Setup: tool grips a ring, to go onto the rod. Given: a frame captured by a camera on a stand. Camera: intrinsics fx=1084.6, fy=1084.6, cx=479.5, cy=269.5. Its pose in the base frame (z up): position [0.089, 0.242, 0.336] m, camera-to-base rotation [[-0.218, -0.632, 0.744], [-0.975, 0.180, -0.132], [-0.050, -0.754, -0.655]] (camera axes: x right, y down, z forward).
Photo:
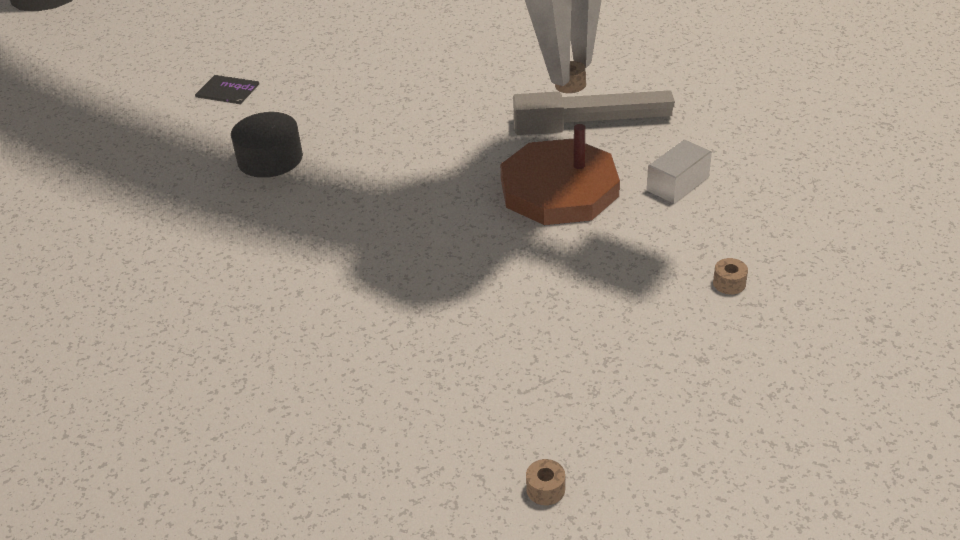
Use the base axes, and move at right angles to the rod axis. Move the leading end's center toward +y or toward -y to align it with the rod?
-y

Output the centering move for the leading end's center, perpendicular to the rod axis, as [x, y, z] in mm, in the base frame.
[6.2, -6.7, 0.0]

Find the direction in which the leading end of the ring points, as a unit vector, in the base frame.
[-0.07, -0.04, -1.00]

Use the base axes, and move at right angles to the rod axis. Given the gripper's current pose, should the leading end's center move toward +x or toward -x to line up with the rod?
+x

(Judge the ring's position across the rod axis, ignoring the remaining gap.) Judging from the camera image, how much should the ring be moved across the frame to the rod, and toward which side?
5 mm toward the right

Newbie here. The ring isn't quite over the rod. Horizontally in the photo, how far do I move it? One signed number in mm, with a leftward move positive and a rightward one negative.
-5 mm

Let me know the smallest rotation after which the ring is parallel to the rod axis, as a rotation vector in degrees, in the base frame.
[2, -4, 0]

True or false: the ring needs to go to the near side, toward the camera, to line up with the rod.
False

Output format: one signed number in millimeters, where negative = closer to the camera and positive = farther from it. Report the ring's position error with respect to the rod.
-8

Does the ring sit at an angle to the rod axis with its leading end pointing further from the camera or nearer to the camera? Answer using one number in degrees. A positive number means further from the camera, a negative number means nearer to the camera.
-3.4

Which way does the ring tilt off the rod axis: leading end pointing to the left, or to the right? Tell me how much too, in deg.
right, 3.2°

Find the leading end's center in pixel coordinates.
[570, 86]

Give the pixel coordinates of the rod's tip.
[579, 127]

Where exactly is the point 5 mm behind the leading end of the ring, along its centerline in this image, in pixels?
[570, 77]

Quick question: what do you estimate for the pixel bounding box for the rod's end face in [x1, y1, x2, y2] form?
[573, 123, 585, 130]

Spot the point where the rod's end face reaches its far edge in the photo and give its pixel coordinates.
[579, 123]

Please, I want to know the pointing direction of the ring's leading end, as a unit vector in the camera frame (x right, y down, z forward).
[0.10, 0.79, 0.60]

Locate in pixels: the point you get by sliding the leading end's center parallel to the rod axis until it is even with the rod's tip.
[570, 135]

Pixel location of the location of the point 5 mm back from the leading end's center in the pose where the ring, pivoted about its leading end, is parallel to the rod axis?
[570, 77]

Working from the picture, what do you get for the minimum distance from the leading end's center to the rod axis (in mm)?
9 mm
